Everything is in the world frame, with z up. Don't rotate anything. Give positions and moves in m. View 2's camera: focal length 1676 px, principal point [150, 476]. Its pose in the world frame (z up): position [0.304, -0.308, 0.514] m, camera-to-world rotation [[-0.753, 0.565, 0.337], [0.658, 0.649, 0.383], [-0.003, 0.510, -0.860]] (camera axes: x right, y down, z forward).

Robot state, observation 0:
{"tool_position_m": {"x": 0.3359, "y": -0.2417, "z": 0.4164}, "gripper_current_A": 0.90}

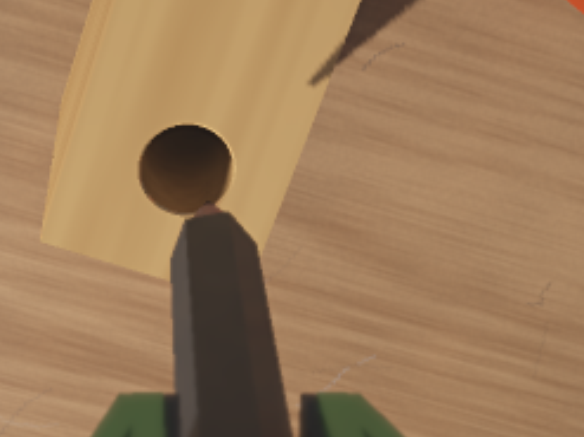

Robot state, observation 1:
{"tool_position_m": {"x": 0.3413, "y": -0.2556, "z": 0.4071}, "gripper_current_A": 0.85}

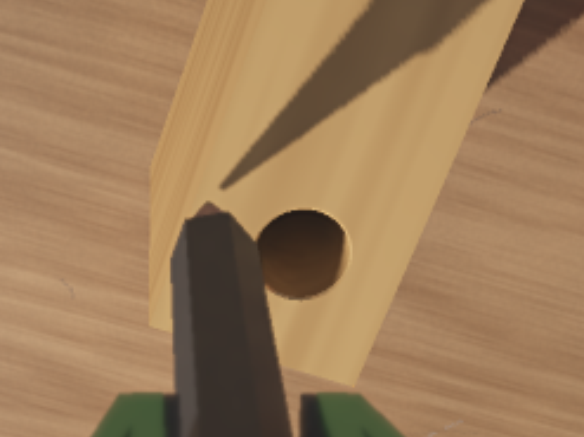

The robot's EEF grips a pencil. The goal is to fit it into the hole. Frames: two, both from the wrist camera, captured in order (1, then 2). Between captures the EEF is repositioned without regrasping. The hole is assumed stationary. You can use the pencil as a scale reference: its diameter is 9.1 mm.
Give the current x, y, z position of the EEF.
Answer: {"x": 0.3413, "y": -0.2556, "z": 0.4071}

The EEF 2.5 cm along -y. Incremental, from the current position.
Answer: {"x": 0.0000, "y": -0.0250, "z": 0.0000}
